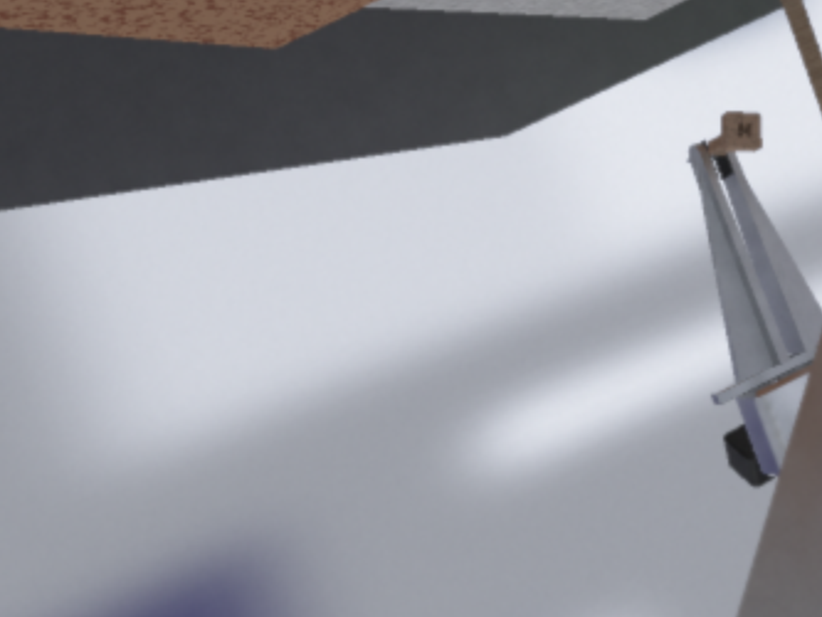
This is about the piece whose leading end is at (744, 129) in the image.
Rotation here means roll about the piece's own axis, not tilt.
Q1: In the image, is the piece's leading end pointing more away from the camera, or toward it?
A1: Toward
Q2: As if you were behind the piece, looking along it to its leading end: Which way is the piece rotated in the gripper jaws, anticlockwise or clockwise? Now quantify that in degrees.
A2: Anticlockwise, 18 deg
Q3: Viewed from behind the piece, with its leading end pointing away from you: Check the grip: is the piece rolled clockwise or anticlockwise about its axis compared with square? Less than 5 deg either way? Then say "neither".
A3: Anticlockwise
